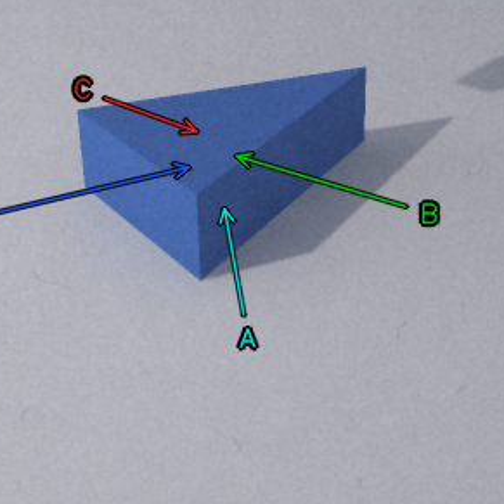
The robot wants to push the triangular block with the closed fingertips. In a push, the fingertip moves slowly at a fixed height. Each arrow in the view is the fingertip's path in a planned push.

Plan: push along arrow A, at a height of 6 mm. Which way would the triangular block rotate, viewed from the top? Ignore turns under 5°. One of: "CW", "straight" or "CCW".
CW
